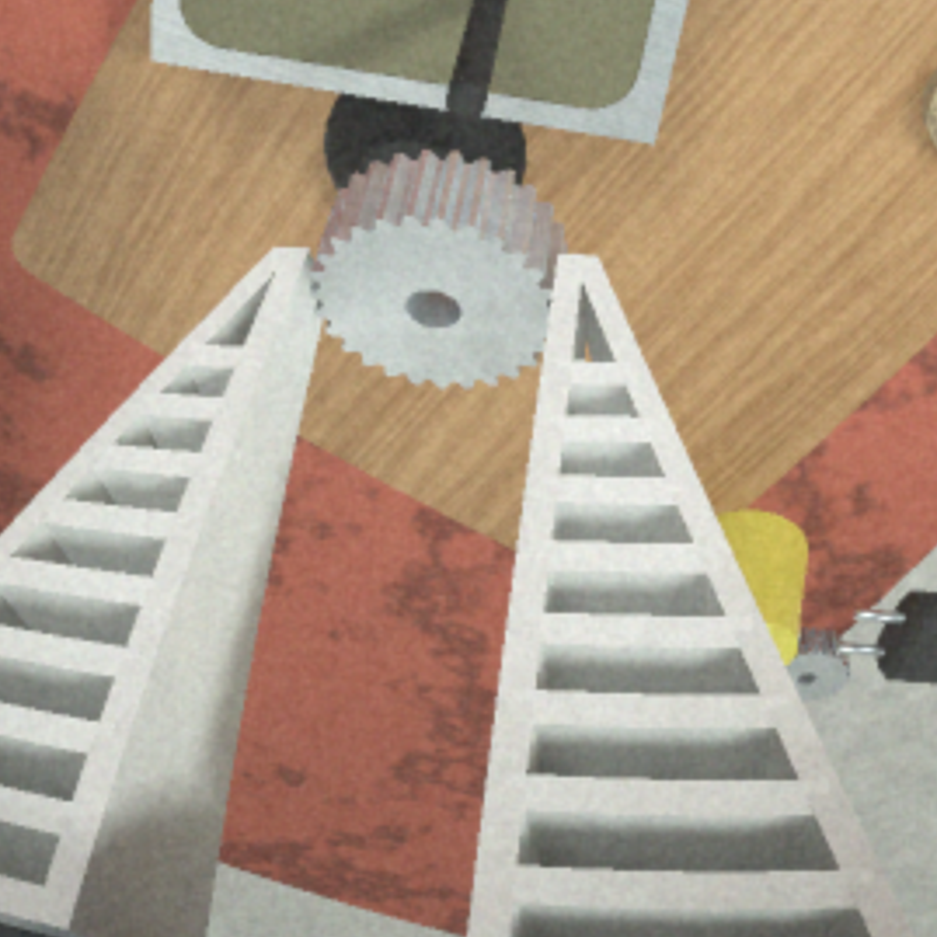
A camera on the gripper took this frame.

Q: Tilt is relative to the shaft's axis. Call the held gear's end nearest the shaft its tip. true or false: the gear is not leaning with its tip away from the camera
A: true
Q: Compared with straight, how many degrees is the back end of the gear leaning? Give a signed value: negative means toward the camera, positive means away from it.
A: +13°
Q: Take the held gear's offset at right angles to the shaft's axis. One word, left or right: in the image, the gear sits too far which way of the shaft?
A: right
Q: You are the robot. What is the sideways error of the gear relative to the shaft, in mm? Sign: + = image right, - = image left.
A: +2 mm
